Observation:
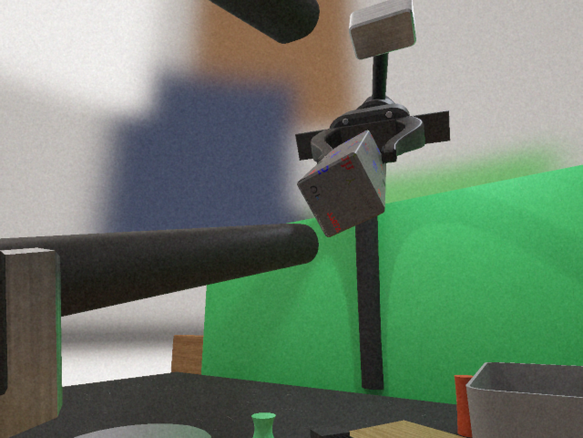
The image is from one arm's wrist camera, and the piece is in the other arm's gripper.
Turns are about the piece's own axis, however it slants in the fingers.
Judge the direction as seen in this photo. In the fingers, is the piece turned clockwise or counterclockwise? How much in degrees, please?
20.7° counterclockwise
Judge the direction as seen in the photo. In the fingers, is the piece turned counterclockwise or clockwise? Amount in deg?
20.7° counterclockwise
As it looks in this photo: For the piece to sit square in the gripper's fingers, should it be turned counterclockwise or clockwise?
clockwise
